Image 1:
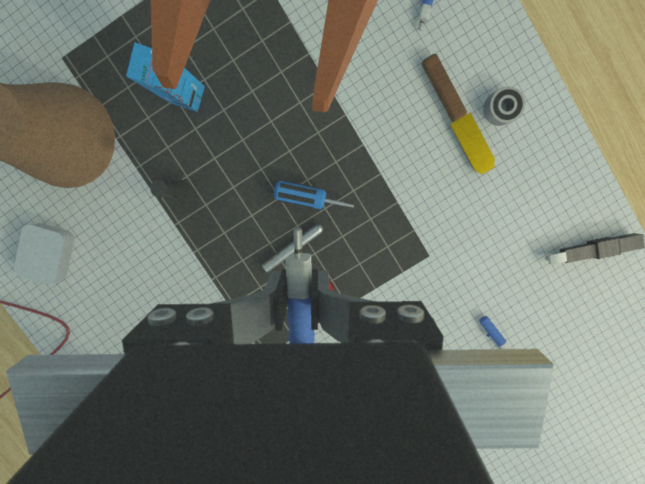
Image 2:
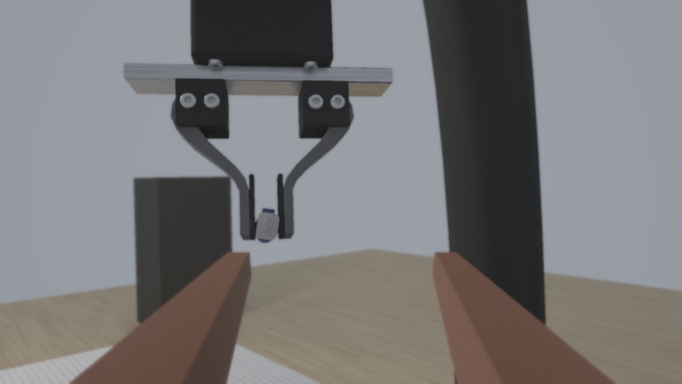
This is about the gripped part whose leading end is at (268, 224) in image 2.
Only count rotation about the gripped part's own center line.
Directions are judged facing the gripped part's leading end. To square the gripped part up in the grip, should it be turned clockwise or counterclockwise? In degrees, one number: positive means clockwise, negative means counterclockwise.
-9
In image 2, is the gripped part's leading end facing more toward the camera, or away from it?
Toward
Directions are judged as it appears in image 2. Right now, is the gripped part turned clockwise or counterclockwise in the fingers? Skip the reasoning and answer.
Clockwise
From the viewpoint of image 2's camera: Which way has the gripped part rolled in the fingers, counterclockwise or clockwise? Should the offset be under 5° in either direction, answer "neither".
Clockwise
